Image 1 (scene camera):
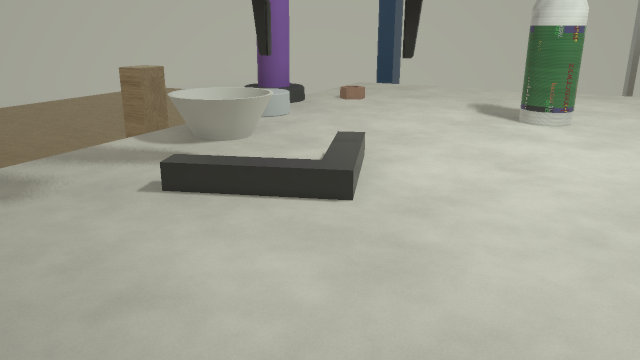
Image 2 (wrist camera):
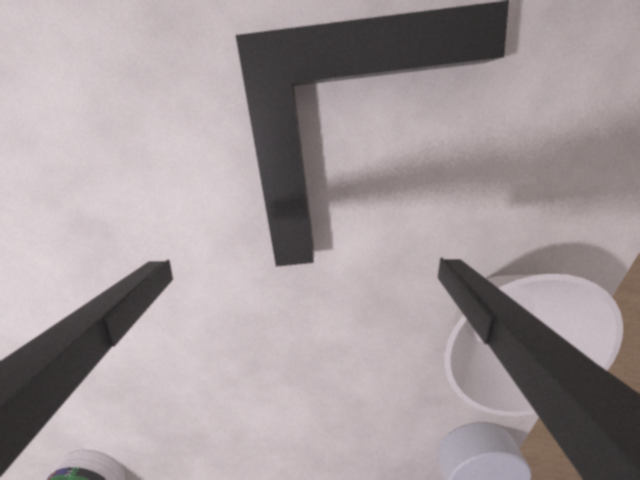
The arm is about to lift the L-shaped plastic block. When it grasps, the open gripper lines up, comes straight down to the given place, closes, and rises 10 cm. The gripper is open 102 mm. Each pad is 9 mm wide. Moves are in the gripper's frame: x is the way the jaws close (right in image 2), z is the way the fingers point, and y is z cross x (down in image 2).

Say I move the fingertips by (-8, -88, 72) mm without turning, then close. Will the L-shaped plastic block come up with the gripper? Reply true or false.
false

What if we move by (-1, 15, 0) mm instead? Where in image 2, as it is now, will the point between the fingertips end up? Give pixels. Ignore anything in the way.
(304, 302)

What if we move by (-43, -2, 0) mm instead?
(192, 263)

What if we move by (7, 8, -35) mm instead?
(323, 346)

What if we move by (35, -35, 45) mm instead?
(381, 159)
